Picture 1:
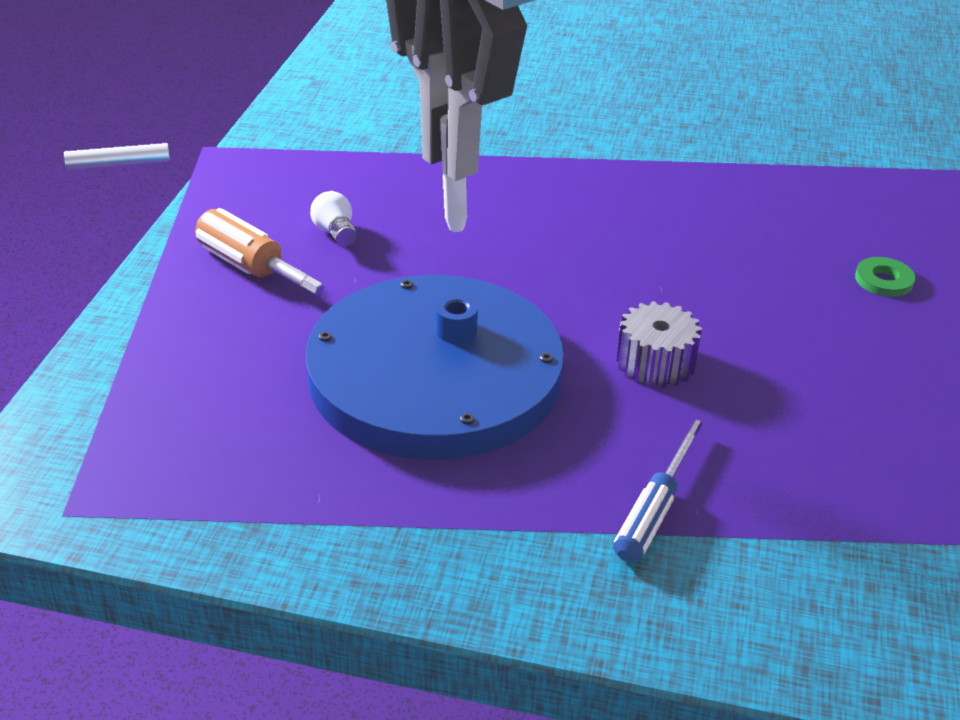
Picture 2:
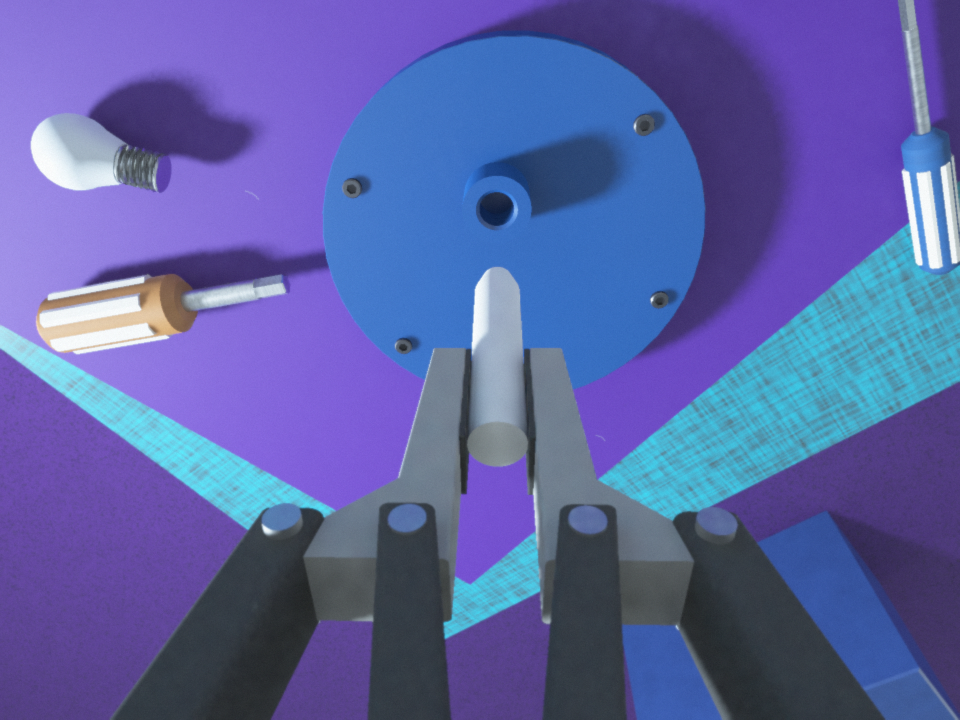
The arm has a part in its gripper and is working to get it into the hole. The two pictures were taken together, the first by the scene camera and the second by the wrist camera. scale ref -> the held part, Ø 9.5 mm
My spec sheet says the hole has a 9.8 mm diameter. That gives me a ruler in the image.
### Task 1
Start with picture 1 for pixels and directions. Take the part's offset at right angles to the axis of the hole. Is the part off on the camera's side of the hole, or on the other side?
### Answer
the camera's side

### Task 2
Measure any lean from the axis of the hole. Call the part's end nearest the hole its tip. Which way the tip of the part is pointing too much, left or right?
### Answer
It points too much to the right.

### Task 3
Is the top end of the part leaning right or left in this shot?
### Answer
Left.

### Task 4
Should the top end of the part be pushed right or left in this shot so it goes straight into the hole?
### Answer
Right.

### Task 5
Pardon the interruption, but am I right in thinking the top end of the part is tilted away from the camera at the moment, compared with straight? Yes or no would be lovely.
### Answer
No

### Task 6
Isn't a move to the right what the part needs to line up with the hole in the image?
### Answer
Yes

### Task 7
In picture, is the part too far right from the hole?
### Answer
No
